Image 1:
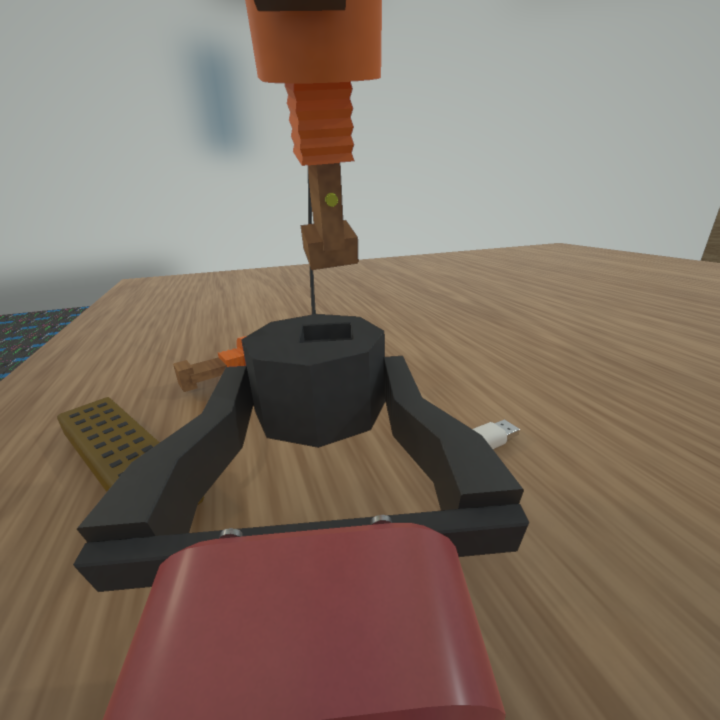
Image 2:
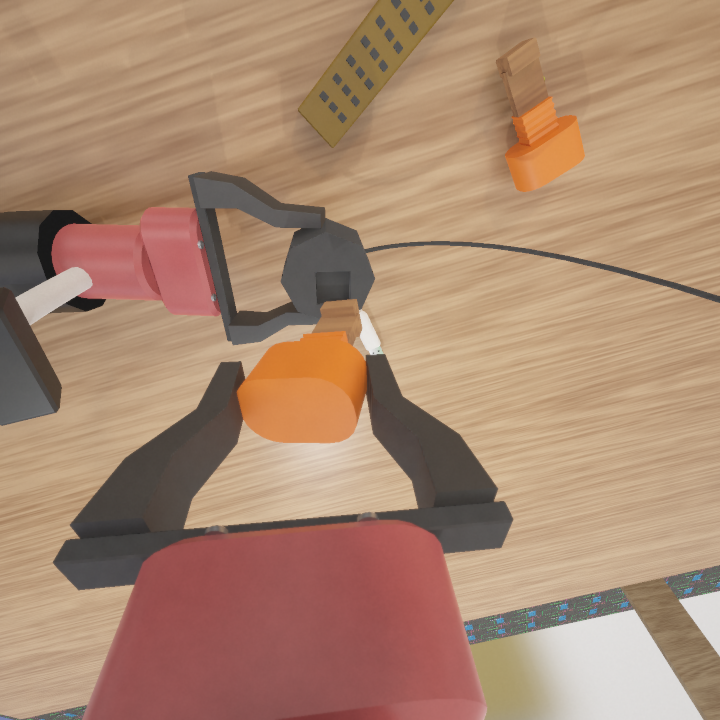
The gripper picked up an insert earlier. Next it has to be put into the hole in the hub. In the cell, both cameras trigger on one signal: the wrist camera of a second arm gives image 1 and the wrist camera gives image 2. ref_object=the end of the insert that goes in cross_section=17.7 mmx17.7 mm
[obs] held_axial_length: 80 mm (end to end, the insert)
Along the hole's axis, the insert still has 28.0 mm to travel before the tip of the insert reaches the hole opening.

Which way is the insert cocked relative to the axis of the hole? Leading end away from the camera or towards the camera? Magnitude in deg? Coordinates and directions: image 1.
16° away
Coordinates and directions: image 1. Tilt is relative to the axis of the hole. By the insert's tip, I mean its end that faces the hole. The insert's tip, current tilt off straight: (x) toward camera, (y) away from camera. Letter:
y
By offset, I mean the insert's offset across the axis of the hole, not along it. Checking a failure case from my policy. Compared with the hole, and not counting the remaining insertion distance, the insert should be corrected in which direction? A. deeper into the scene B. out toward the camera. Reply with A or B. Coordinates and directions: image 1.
B
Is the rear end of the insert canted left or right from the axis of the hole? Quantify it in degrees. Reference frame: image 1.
1° left
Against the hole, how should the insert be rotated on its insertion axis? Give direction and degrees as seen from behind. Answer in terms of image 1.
Clockwise 11°
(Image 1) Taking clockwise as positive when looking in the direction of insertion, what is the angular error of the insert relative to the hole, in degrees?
-11°
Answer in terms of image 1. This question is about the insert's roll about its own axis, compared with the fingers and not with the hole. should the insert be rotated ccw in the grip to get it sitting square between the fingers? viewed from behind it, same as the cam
no
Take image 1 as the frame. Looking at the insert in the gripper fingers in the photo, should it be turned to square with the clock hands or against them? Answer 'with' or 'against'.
with
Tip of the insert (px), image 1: (330, 257)
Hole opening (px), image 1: (326, 331)
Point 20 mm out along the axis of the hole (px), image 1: (322, 281)
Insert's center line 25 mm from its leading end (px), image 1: (324, 187)
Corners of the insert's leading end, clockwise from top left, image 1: (304, 251), (346, 245), (357, 263), (312, 270)
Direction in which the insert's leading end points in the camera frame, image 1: [0.02, 0.75, 0.66]
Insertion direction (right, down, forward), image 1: [0.04, 0.91, 0.42]
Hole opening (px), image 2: (333, 288)
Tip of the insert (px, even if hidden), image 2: (344, 314)
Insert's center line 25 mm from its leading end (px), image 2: (332, 337)
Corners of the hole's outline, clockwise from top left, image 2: (315, 272), (349, 271), (350, 302), (317, 304)
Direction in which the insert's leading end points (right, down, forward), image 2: [0.19, -0.55, 0.81]
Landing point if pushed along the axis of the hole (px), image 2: (341, 293)
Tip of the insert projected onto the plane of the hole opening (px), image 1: (335, 326)
